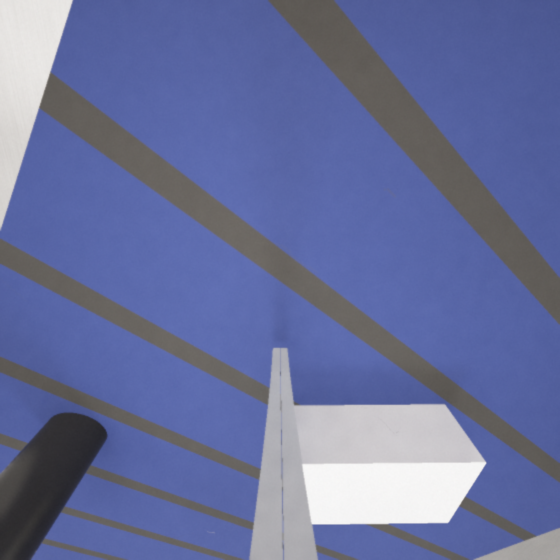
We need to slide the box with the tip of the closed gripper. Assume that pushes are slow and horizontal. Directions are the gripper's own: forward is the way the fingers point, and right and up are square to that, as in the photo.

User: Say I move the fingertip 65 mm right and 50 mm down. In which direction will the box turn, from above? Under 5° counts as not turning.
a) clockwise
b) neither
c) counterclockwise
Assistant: a

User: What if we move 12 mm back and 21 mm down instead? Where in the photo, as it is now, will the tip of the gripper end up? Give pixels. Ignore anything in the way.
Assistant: (281, 415)
